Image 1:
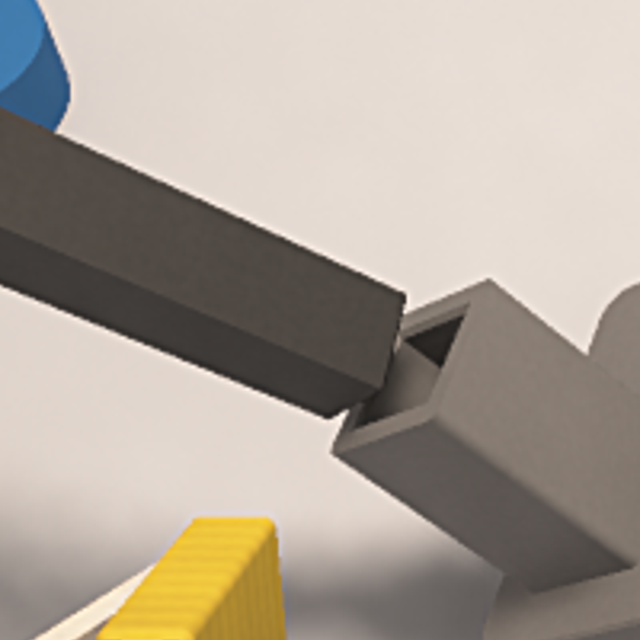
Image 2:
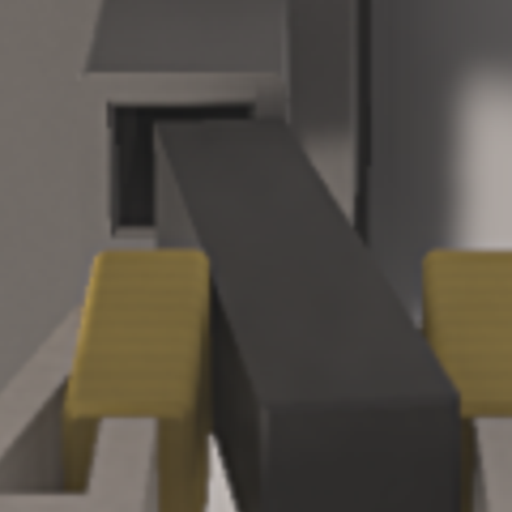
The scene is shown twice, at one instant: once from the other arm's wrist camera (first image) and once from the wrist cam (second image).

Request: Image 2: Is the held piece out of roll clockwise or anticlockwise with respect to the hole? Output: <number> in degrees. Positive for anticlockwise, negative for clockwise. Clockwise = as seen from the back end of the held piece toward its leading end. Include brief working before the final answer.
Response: Across its leading end, its midline runs from (154, 184) to (283, 179)
Matched to the hole, that would run from (154, 184) to (283, 179)
So it's rolled about 0°
So: 0

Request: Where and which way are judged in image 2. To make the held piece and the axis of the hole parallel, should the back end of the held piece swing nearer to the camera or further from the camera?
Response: further

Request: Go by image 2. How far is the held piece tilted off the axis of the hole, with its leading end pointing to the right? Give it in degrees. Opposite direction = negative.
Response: -6
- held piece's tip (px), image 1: (370, 358)
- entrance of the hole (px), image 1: (410, 366)
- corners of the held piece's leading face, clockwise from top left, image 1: (357, 329), (409, 295), (385, 390), (332, 422)
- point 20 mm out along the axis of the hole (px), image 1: (209, 217)
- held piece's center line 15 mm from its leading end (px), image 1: (196, 283)
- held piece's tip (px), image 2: (219, 182)
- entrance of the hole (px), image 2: (182, 170)
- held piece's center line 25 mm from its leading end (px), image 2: (260, 274)
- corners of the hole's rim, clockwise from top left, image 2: (114, 107), (248, 107), (249, 231), (117, 231)
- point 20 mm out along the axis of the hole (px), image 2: (166, 292)
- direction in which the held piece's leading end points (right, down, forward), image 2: [-0.13, -0.11, 0.99]
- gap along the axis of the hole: 2.2 mm
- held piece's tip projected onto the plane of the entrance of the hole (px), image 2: (220, 170)
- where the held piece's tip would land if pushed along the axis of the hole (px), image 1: (391, 374)
